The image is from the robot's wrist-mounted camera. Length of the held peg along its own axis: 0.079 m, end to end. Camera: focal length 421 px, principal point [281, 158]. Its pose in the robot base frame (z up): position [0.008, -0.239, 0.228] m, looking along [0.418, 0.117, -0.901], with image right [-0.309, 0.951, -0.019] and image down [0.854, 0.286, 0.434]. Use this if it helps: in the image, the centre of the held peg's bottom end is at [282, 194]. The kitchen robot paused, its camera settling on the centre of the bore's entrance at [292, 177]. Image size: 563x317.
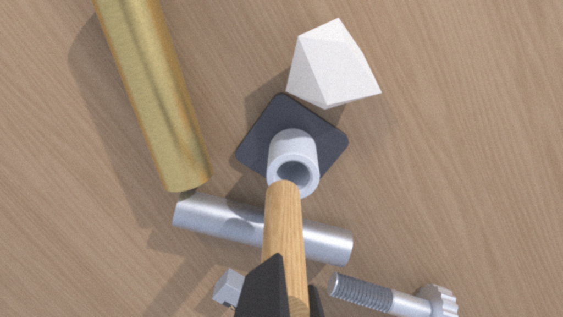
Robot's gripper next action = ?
Shift the held peg 0.0050 m right and 0.0058 m closer to the camera. Then push it straight in.
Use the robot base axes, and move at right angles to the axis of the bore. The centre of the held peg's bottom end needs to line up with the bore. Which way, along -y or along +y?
+y
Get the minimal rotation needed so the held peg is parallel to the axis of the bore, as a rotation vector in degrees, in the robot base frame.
[1, 1, 0]
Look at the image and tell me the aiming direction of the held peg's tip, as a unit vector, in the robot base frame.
[0.02, -0.01, -1.00]
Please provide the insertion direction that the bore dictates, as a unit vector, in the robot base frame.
[0.00, 0.00, -1.00]
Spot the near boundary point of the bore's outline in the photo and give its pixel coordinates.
[293, 162]
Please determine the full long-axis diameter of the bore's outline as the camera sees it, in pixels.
35
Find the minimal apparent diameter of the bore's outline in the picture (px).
30
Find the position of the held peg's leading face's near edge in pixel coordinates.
[282, 179]
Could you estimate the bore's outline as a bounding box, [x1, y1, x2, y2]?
[275, 162, 310, 192]
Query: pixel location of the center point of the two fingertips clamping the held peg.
[281, 279]
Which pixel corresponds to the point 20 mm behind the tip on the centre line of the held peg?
[283, 216]
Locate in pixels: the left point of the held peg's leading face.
[265, 194]
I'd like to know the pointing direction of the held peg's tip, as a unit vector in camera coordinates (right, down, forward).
[0.00, -0.42, 0.91]
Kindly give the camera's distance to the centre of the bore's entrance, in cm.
21.5 cm
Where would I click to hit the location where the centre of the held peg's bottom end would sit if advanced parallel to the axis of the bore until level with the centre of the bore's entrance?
[283, 187]
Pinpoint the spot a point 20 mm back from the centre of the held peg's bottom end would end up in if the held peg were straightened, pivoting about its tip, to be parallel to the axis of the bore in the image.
[282, 217]
